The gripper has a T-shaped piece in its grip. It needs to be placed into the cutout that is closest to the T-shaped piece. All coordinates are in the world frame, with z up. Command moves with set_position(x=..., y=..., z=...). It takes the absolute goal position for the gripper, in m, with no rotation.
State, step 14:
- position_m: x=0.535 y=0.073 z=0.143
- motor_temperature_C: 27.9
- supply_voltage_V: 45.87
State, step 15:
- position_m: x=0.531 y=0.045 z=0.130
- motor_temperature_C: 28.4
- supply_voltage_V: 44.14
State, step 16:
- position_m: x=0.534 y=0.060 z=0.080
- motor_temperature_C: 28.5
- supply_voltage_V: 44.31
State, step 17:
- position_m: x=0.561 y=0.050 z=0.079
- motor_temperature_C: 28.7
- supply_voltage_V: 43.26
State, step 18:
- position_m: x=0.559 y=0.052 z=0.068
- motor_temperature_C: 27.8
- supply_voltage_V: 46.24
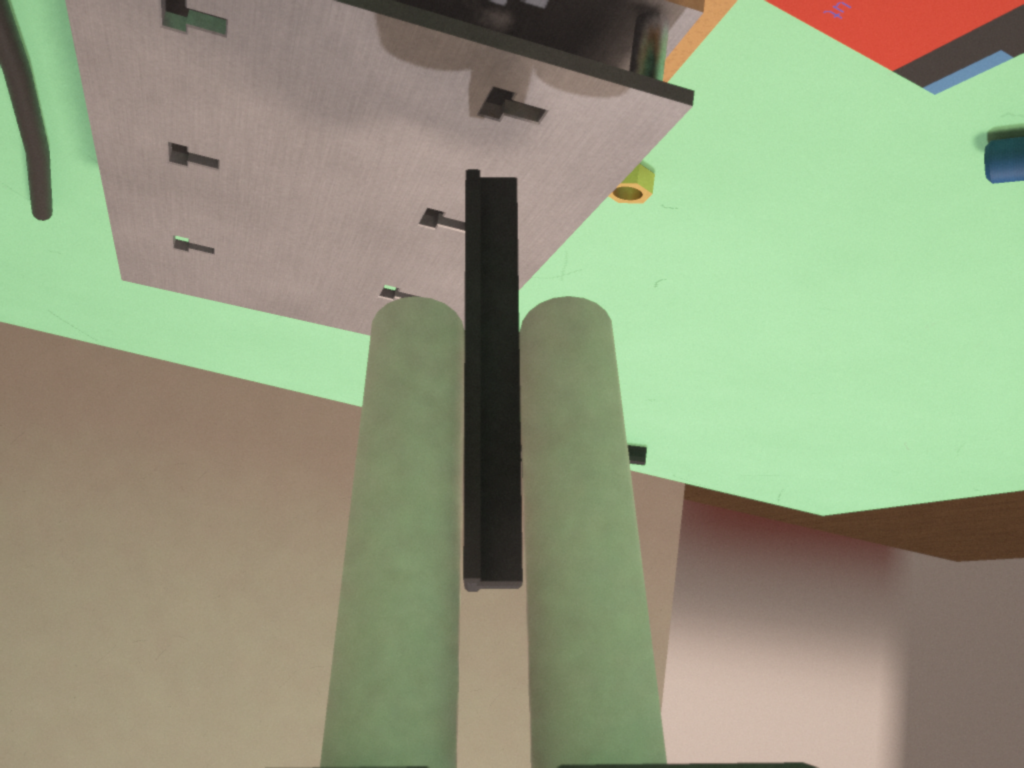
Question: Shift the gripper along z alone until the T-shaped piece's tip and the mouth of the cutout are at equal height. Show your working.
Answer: Now at x=0.559 y=0.052 z=0.068
Move by x=0.000 y=0.000 z=-0.009
x: 0.559 + 0.000 = 0.559
y: 0.052 + 0.000 = 0.052
z: 0.068 - 0.009 = 0.059
=> set_position(x=0.559, y=0.052, z=0.059)

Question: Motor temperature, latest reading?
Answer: 27.8 C
